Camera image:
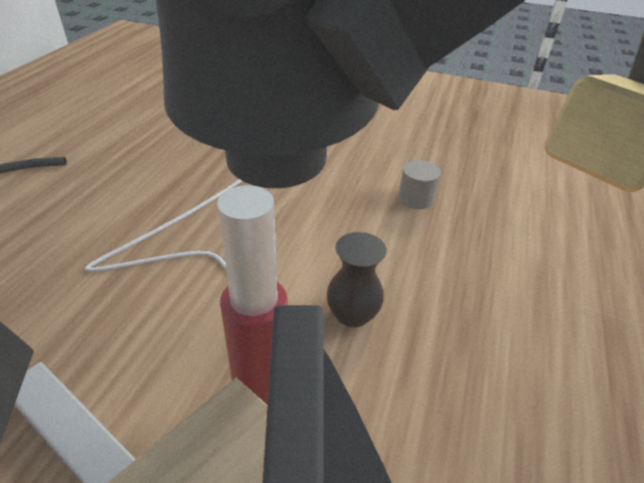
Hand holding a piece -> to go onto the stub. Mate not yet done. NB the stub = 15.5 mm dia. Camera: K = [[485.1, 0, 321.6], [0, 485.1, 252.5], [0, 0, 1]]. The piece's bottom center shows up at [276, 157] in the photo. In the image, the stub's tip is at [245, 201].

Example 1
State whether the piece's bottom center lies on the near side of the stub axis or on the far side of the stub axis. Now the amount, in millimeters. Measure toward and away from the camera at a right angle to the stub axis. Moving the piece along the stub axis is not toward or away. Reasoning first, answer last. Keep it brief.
Bottom at [276, 157], stub at [245, 201]
Gap along the axis ≈ 27.4 mm
Pushed straight on, it lands at [279, 254]
Its miss has a component of 54.6 px to the near side
Scale that way ≈ 2.42 px/mm
Offset = 54.6 / 2.42 = 22.6 mm
Answer: 22.6 mm to the near side
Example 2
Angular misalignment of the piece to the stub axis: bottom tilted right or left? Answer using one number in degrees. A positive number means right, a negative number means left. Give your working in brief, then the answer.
Bottom at [276, 157]
20 mm back along its center line: [271, 64]
If it were straight, that would be at [273, 60]
The difference has a component of 2.6 px left
At about 5.63 px/mm, that's 2.6 / 5.63 = 0.5 mm
Its top leans asin(0.5 / 20) = 1° that way, so its bottom points right
Answer: 1
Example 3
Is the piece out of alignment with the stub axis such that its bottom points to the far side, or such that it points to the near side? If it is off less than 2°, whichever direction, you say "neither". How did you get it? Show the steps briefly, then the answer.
If it were straight, the piece would be seen about 59° from end-on
It's seen about 54° from end-on
Its top leans 59 - 54 = 5° to the near side, so its bottom points to the far side
Answer: far side
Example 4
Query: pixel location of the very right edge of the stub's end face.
[273, 200]
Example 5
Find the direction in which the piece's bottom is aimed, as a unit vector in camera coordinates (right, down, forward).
[-0.03, 0.68, 0.73]
